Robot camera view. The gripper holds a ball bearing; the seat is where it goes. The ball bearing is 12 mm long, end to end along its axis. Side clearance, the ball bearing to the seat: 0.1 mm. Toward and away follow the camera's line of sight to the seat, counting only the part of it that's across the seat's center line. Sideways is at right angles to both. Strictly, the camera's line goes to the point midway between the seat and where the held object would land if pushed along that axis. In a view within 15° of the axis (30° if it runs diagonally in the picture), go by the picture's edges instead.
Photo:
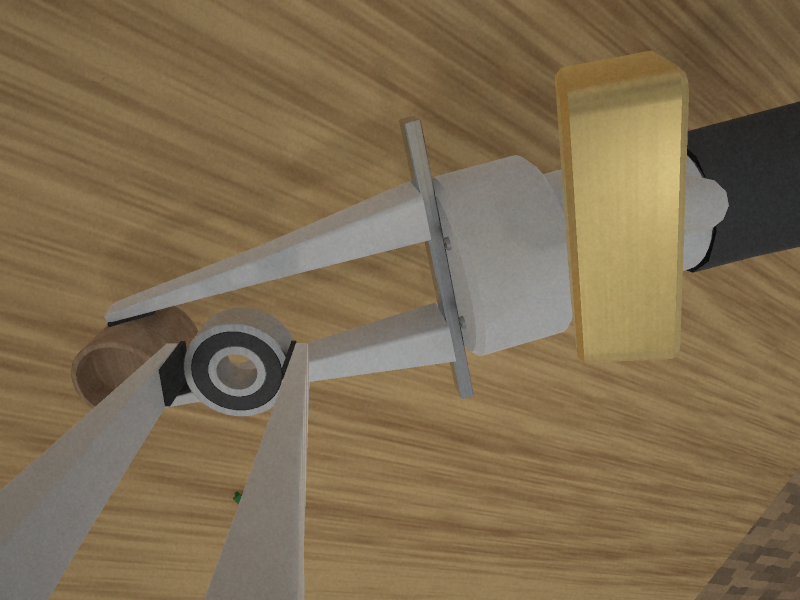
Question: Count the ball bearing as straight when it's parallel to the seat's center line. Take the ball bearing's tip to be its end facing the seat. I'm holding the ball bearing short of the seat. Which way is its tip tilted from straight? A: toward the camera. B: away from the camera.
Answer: B
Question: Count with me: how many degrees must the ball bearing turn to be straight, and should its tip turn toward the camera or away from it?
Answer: 5 degrees, toward the camera.
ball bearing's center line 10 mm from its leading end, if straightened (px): (237, 371)
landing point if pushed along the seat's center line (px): (262, 321)
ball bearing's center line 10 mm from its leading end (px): (238, 369)
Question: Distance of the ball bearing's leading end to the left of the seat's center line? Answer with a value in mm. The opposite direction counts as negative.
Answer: -27.5
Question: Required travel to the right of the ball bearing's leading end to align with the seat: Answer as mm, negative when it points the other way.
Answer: -27.5
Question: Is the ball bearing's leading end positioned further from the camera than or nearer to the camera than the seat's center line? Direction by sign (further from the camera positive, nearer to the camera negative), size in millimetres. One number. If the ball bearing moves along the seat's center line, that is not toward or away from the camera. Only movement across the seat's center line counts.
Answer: -52.8
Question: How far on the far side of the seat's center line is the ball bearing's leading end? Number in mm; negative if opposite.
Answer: -52.8
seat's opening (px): (119, 384)
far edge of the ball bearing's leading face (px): (221, 387)
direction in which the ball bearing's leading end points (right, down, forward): [-0.03, -0.38, 0.93]
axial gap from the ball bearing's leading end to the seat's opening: 19.9 mm
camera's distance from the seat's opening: 22.2 cm
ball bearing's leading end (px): (246, 353)
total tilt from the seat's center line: 5°
